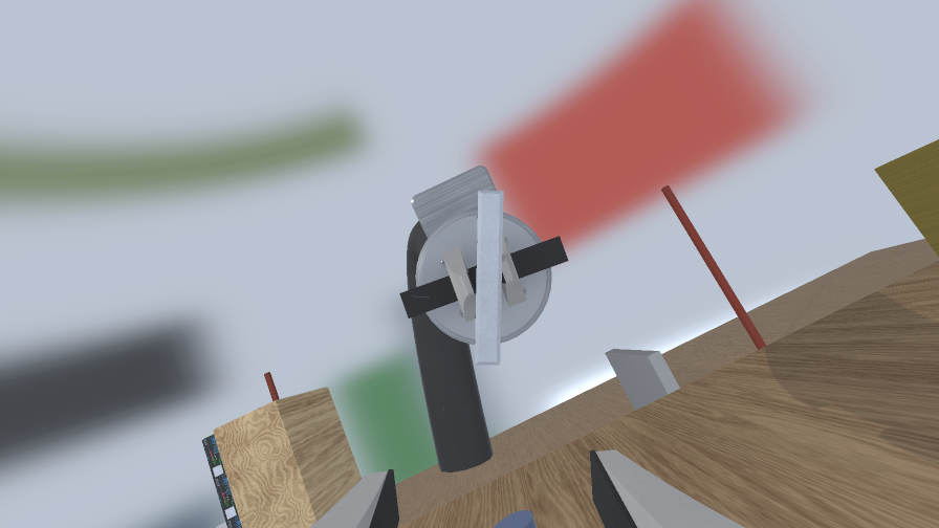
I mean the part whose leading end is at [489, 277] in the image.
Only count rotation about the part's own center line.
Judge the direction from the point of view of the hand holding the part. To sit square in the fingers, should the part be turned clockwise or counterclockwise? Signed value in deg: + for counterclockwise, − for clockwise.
-21

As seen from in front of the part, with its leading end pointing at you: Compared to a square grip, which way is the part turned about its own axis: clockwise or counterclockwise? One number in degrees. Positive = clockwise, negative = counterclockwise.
+21

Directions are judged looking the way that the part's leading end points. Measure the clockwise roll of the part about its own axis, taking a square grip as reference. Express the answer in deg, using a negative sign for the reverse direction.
-21
